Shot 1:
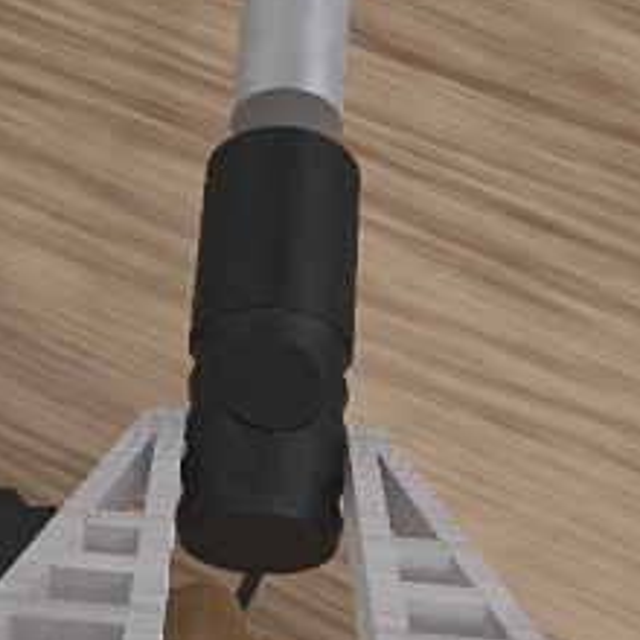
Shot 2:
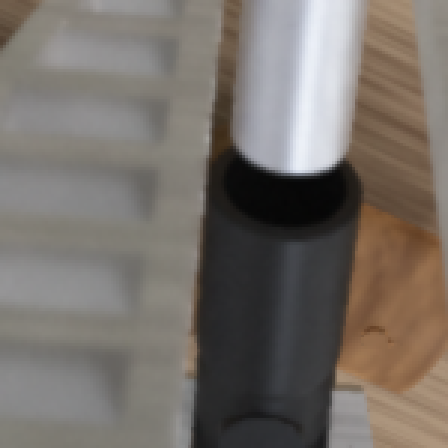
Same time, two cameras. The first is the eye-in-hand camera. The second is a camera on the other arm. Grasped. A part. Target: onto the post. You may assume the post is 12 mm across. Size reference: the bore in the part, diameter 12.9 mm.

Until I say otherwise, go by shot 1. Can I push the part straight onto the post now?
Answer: Yes. It's lined up and straight, so guide it straight on.
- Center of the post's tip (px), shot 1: (286, 126)
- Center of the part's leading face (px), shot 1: (282, 175)
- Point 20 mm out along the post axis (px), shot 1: (275, 284)
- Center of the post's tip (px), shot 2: (291, 133)
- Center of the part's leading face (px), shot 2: (285, 183)
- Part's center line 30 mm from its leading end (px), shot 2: (263, 392)
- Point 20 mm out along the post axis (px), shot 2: (274, 282)
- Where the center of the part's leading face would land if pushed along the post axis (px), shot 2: (291, 133)
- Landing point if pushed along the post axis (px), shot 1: (286, 126)
